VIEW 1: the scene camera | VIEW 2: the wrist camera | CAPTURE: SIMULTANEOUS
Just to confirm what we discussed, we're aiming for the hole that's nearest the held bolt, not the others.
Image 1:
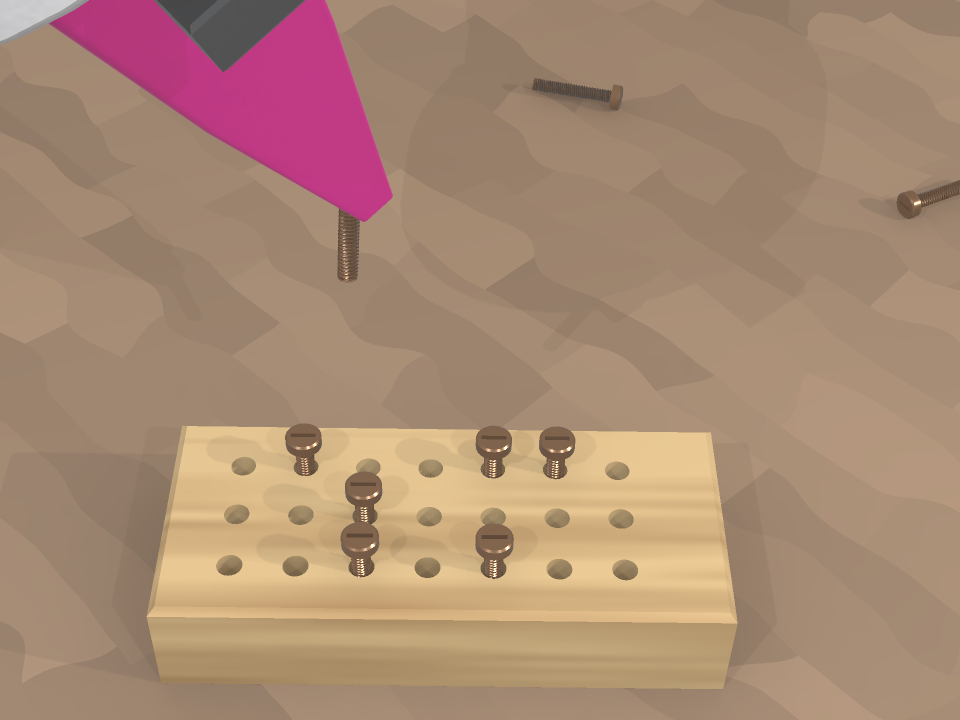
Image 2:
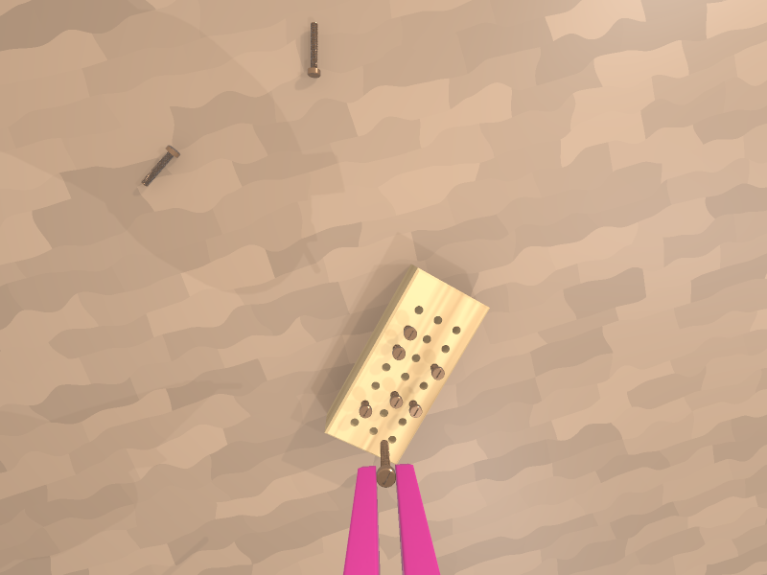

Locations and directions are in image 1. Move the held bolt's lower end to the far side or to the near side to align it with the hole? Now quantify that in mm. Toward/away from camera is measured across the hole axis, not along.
Far side, 0.7 mm
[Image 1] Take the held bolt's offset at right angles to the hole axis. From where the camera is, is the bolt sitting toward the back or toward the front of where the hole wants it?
front
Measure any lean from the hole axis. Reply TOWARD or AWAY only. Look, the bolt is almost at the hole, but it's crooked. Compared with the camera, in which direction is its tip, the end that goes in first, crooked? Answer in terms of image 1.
TOWARD
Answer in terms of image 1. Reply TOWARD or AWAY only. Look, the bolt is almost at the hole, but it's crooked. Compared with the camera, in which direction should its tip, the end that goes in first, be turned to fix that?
AWAY
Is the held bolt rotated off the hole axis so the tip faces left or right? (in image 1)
Left
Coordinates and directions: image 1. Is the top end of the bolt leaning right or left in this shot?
Right.
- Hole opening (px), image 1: (368, 467)
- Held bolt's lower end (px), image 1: (347, 277)
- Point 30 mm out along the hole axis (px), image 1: (361, 332)
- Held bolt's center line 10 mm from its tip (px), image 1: (349, 217)
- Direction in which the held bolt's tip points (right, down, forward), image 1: [-0.08, 0.78, 0.62]
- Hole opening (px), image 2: (375, 385)
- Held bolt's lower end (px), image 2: (384, 443)
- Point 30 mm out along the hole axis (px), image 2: (381, 420)
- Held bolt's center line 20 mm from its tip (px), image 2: (386, 478)
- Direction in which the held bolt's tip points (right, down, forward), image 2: [-0.02, -0.06, 1.00]
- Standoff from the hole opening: 41.5 mm
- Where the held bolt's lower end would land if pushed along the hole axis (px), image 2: (375, 389)
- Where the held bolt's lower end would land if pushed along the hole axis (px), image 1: (358, 471)
